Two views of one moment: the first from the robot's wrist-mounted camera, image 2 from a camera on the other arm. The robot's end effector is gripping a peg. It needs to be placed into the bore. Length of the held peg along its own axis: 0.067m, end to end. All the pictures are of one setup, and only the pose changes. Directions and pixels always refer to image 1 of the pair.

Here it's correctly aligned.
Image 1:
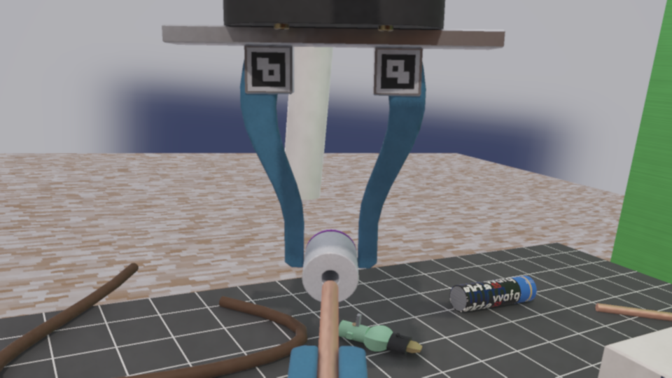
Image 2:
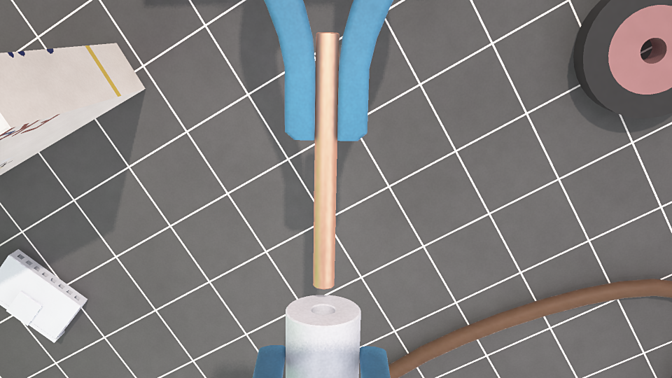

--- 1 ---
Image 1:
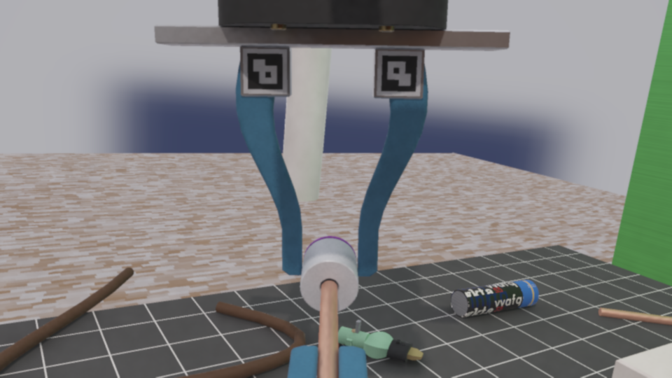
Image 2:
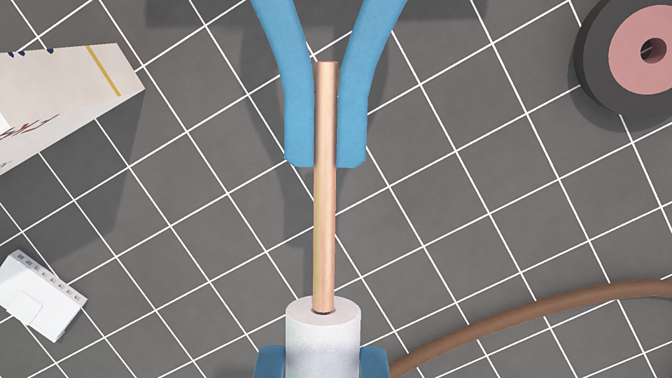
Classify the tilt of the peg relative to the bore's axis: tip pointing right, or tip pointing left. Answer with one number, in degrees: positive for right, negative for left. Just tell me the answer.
-0.2
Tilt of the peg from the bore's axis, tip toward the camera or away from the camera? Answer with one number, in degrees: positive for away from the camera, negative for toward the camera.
0.0
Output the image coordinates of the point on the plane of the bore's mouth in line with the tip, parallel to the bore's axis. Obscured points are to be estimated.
[329, 287]
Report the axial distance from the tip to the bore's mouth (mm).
0.2 mm

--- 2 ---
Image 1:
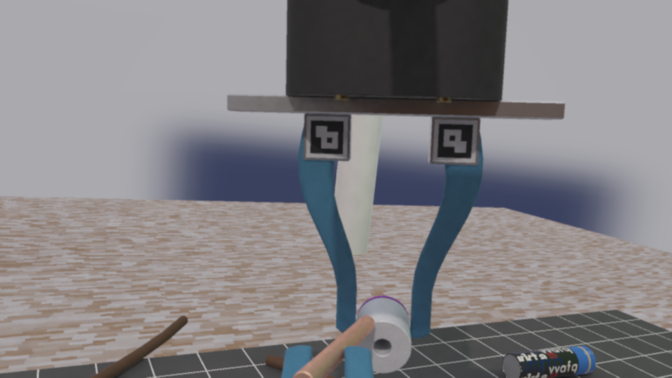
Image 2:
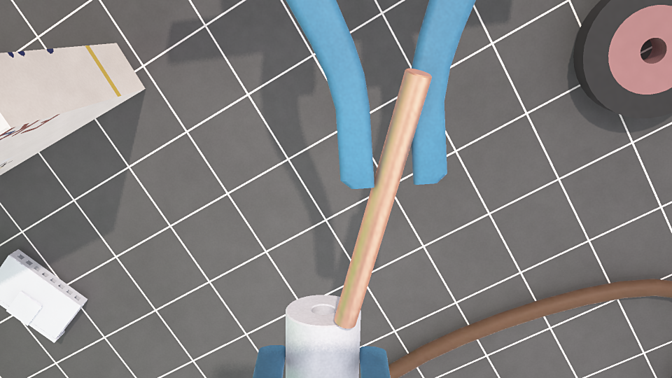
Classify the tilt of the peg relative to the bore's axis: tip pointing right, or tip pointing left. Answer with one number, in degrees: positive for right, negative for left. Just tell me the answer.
11.9
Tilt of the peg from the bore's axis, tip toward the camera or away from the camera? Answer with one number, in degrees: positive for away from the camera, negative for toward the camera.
12.5
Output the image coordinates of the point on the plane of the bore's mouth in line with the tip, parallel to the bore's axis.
[367, 322]
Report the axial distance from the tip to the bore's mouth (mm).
0.9 mm

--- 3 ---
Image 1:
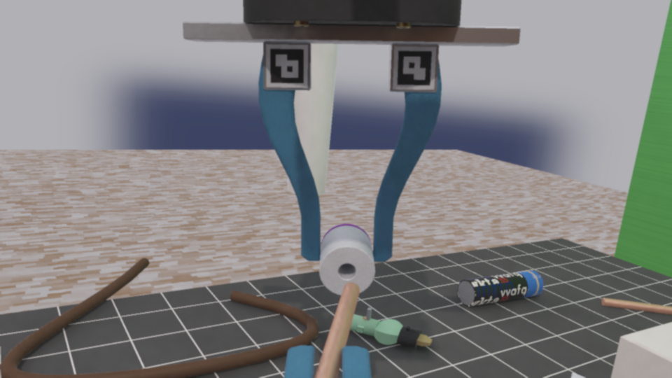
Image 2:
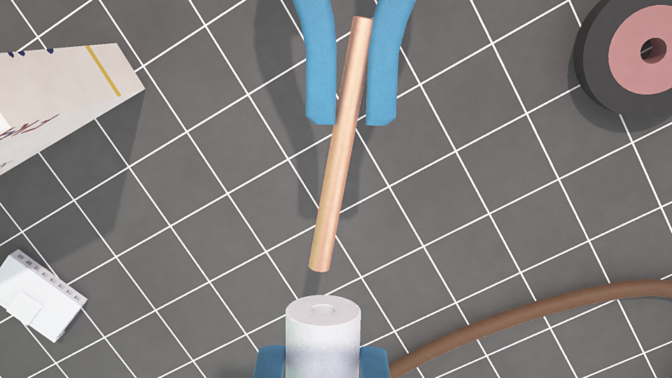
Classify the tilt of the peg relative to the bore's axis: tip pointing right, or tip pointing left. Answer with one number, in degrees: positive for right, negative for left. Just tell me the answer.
9.1
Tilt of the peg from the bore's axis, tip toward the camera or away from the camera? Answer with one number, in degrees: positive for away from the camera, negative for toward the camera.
1.4
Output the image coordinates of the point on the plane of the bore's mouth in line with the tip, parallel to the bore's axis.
[351, 274]
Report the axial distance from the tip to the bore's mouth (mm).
11.6 mm

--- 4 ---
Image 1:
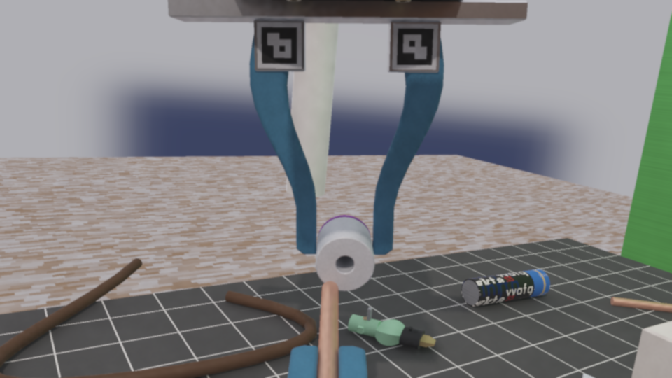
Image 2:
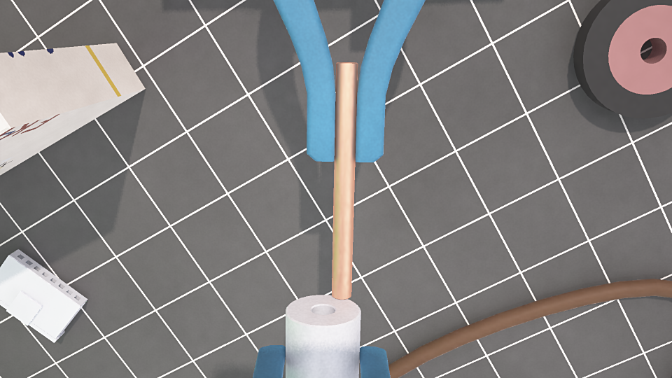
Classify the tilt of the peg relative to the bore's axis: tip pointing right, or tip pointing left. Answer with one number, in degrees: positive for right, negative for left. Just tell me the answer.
0.0
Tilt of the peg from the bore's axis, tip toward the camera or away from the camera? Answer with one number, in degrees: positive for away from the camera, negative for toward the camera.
0.0
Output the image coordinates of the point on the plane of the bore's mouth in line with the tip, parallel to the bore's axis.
[330, 287]
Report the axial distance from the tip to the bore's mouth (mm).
0.1 mm
